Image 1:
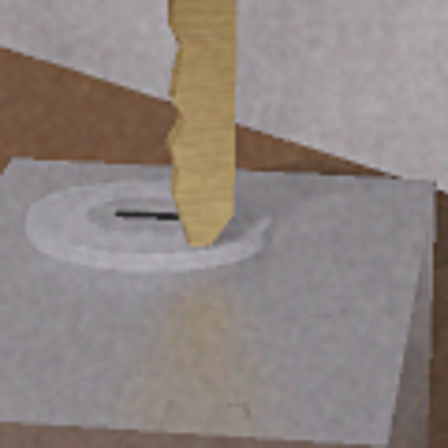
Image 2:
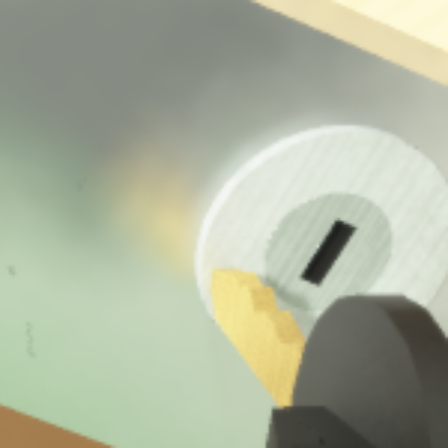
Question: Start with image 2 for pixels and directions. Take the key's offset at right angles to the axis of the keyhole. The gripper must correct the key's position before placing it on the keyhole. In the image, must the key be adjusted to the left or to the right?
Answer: To the right

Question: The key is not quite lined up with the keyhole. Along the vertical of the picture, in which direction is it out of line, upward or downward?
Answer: Downward

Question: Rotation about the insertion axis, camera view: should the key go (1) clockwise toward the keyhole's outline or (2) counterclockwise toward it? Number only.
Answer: 1

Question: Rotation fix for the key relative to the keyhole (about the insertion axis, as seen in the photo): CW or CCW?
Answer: CW

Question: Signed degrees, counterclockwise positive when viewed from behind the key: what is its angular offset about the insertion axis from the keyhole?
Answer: +23
